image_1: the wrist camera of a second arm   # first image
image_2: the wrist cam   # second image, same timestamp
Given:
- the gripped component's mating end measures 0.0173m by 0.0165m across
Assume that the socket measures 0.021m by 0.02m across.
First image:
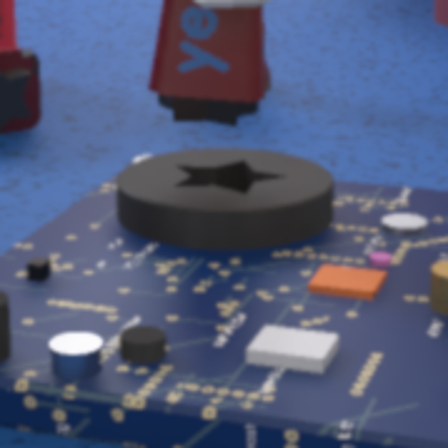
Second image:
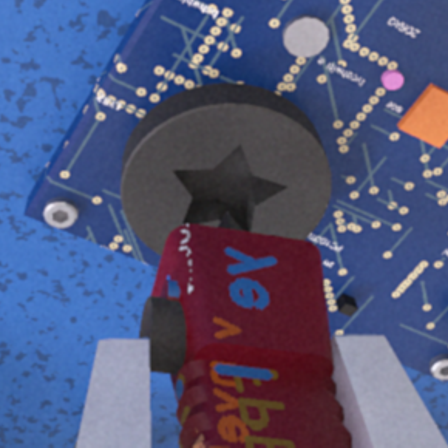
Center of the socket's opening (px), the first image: [225, 176]
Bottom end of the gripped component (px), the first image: [207, 113]
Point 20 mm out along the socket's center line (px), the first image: [226, 61]
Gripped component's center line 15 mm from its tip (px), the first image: [212, 26]
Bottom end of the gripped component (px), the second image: [229, 253]
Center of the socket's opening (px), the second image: [226, 193]
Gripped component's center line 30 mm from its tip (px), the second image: [261, 415]
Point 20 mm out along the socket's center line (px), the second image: [238, 281]
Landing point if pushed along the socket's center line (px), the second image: [223, 207]
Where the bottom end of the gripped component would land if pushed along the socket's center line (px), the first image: [207, 176]
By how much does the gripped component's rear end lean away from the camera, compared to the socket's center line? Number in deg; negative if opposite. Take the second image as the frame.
-3
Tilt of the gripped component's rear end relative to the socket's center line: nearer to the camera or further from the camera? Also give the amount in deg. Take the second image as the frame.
Nearer, 3 deg
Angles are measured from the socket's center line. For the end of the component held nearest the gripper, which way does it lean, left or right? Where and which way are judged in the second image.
right
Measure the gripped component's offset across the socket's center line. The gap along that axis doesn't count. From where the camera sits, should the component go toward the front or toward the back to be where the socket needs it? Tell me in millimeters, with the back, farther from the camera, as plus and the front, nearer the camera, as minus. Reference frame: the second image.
-3.1 mm
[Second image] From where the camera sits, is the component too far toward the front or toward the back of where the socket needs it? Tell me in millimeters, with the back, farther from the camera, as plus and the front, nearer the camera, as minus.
+3.1 mm
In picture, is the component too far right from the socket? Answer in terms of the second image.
No
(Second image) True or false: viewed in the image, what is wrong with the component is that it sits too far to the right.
False
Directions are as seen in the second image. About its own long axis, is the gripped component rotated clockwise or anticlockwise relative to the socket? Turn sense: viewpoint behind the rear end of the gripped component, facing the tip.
Anticlockwise
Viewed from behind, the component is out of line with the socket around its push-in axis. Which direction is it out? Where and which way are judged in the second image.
Counterclockwise
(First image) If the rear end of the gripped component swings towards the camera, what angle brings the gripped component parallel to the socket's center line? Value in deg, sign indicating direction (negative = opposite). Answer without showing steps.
-1
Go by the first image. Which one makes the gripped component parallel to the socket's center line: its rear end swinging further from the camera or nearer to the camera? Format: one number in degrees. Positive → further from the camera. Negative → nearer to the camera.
1
